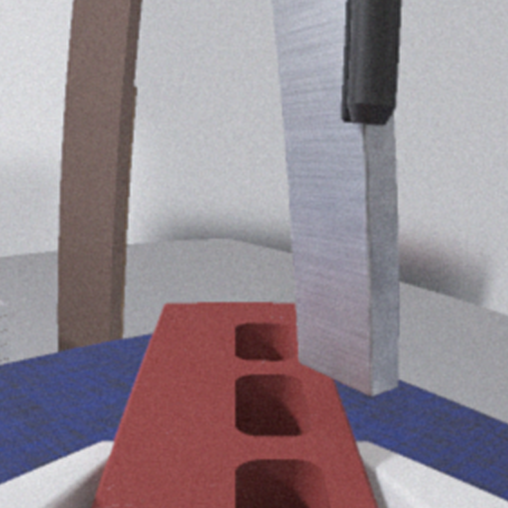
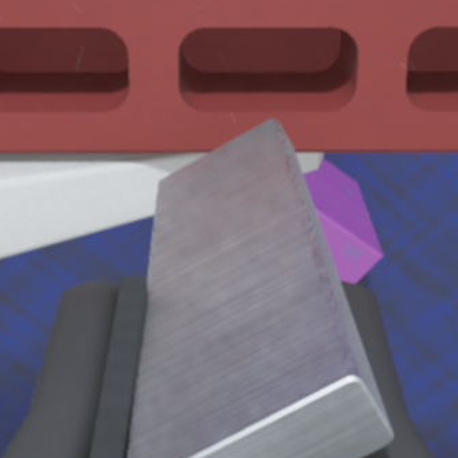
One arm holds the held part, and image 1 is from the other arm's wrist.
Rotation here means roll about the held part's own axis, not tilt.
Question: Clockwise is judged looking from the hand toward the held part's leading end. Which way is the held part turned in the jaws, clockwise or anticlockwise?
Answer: Anticlockwise
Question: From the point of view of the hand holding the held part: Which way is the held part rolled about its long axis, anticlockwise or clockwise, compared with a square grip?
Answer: Anticlockwise
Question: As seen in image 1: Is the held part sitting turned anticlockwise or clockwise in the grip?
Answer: Anticlockwise
